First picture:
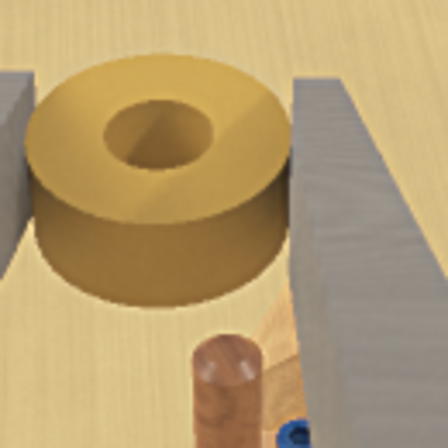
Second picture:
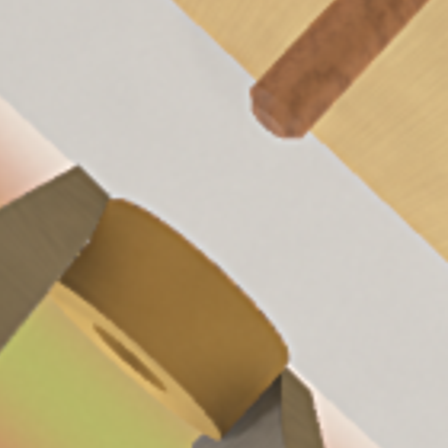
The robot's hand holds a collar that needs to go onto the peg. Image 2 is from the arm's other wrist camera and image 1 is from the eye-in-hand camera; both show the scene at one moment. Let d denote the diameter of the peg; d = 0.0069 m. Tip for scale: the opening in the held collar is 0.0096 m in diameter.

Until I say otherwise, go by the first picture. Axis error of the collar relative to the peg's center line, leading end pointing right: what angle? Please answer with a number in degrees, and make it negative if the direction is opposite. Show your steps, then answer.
Leading end at (162, 219)
10 mm back along its center line: (159, 135)
If it were straight, that would be at (159, 135)
The difference has a component of 0.0 px left
At about 11.55 px/mm, that's 0.0 / 11.55 = 0.0 mm
Its back end leans asin(0.0 / 10) = 0° that way
=> 0

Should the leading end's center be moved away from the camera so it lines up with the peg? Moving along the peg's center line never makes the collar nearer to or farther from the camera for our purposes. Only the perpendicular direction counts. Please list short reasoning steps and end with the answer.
The first picture: leading end at (162, 219), peg at (227, 350)
The second picture: leading end at (201, 280), peg at (267, 122)
Let g be the gap along the axis, d the offset away from the first picture's camera, and s the offset to the right in the first picture
s ≈ -5.7 mm
In the first picture it looks 11.9 mm out along the axis: 0.68 g + 0.73 d + 0.02 s = 11.9
In the second picture it looks 15.3 mm out along the axis: 0.96 g + 0.28 d - 0.01 s = 15.3
Solving: g = 15.2 mm, d = 2.3 mm
=> no

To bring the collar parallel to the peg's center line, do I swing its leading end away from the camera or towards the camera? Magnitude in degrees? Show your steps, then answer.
If it were straight, the collar would be seen about 48° from end-on
It's seen about 48° from end-on
Its back end leans 48 - 48 = 0°
=> 0 degrees
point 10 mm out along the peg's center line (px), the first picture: (226, 275)
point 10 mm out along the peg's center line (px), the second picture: (198, 197)
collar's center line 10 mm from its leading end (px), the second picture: (130, 357)
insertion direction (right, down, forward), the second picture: [0.65, -0.73, 0.19]
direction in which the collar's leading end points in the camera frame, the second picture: [0.65, -0.73, 0.19]
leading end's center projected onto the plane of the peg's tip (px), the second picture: (305, 167)
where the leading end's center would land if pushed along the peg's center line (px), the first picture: (167, 336)
